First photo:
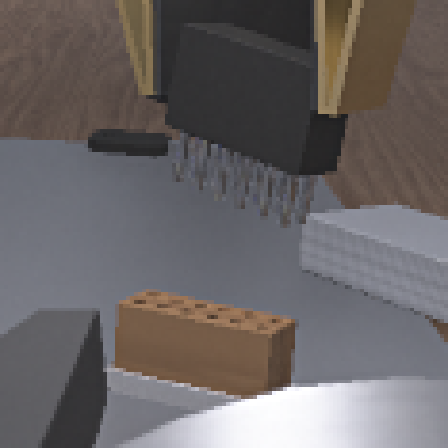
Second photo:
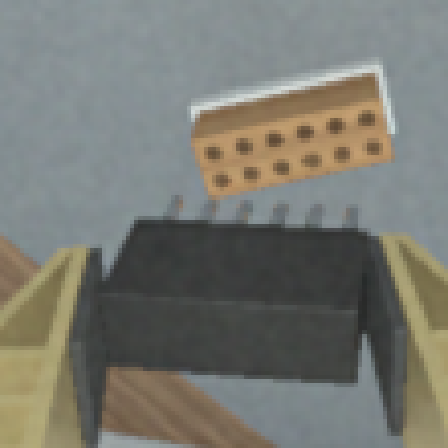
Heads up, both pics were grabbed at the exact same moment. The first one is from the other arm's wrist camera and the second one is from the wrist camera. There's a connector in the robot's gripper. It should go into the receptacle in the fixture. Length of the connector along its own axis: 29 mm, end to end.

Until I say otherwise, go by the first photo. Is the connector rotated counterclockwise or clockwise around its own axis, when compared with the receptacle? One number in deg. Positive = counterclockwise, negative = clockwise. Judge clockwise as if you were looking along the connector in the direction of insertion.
-13

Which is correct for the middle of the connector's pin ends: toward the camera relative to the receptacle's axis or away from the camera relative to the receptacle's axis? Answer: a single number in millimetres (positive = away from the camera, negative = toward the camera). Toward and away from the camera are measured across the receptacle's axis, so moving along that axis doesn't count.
-1.3

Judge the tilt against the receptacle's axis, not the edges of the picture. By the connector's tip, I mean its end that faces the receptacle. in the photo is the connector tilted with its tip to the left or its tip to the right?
left

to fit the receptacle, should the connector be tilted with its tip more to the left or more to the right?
right
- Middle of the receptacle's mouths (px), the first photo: (206, 310)
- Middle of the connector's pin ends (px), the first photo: (237, 201)
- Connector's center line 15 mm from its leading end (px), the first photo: (253, 122)
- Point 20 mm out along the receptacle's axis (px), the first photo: (214, 205)
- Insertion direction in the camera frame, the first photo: [-0.09, 0.98, 0.20]
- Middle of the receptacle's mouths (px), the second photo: (293, 151)
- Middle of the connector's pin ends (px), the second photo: (264, 221)
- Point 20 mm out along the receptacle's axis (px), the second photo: (292, 207)
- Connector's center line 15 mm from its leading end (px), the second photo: (246, 277)
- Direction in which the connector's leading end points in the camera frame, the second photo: [0.09, -0.45, 0.89]
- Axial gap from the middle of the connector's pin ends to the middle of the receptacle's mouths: 21.4 mm
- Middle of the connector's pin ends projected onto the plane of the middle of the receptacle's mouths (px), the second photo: (268, 160)
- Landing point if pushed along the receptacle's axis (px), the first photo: (229, 313)
